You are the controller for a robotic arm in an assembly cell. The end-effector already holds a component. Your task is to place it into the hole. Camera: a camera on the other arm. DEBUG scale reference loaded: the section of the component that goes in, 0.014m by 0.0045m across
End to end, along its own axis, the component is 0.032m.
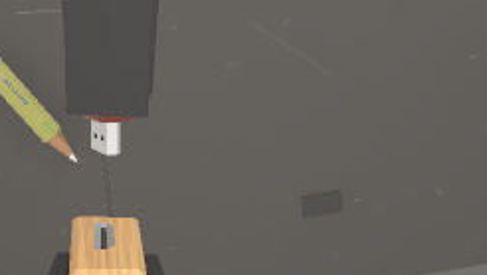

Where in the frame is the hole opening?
[104, 235]
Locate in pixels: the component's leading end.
[106, 151]
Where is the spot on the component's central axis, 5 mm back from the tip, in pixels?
[106, 133]
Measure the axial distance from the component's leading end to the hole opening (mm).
15 mm
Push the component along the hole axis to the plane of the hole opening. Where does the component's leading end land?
[105, 199]
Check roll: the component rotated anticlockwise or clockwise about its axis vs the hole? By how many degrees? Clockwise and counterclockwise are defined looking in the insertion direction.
Anticlockwise, 17°
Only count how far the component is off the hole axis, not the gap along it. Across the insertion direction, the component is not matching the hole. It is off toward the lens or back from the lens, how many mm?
Back from the lens, 23 mm.
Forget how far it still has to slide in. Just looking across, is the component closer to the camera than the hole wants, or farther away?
farther away
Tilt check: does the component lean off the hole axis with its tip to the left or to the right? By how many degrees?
Right, 1°
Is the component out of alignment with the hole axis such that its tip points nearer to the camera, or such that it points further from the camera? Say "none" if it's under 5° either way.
Nearer
